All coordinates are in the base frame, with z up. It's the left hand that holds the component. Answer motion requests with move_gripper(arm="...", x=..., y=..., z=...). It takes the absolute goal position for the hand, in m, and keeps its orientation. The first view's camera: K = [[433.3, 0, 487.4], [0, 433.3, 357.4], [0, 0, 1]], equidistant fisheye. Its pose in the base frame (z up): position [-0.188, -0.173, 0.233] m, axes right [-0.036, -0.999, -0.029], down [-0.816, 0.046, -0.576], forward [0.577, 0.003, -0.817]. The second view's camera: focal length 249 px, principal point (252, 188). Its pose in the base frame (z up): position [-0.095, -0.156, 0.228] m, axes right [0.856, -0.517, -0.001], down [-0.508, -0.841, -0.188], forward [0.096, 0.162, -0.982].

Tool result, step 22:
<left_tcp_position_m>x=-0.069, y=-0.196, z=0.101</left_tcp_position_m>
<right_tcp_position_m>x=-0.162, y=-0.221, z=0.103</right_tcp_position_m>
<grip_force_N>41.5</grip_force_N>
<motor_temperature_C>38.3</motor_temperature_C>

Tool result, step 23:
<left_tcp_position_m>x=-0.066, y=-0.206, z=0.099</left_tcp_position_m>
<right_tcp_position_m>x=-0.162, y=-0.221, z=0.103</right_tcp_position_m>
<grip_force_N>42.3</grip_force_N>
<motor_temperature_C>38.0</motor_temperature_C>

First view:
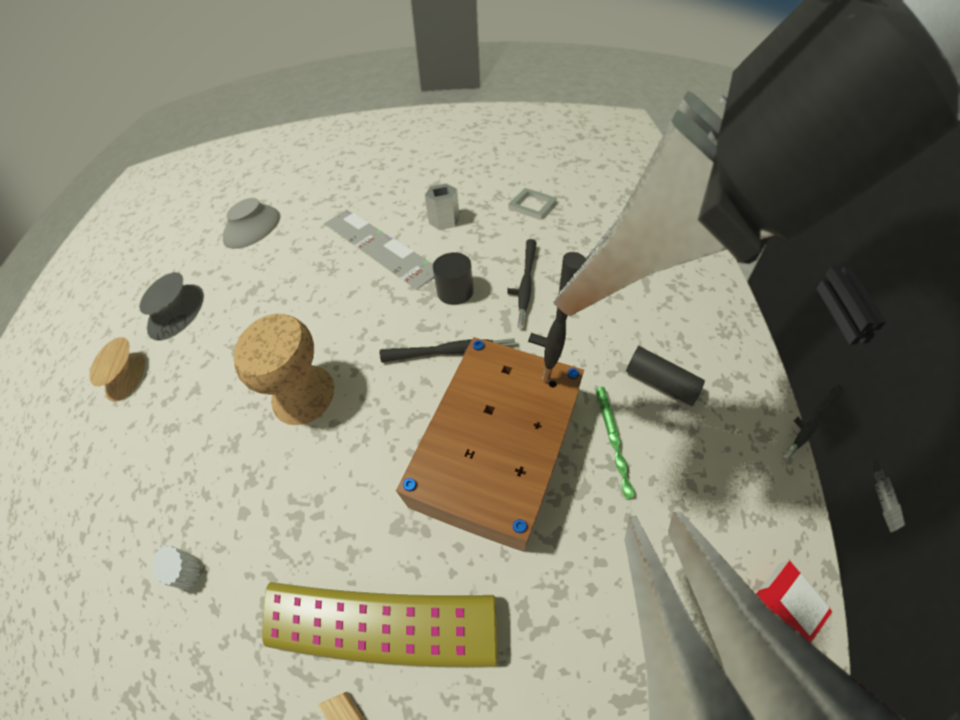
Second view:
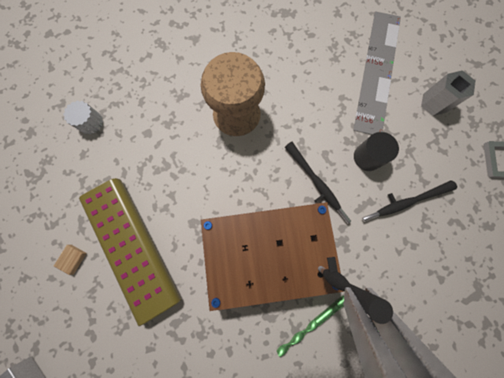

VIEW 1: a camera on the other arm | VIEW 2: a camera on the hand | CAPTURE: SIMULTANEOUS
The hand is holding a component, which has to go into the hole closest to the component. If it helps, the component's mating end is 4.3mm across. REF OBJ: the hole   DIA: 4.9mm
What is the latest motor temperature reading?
38.0 C
